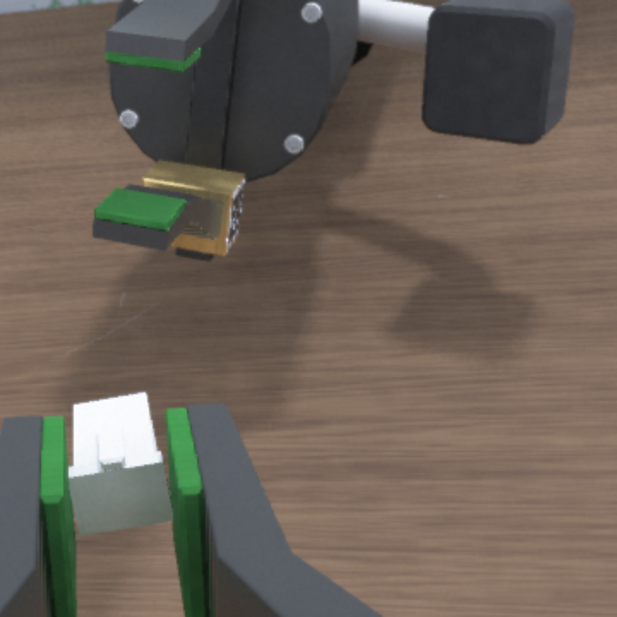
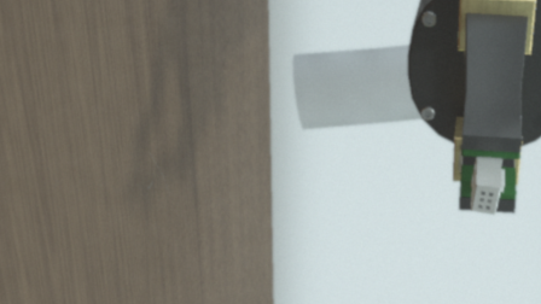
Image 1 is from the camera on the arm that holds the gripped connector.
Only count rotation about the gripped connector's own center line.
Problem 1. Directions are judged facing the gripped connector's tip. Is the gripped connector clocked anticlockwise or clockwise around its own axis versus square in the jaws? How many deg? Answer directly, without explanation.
7° clockwise

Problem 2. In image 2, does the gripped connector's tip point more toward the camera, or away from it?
Toward
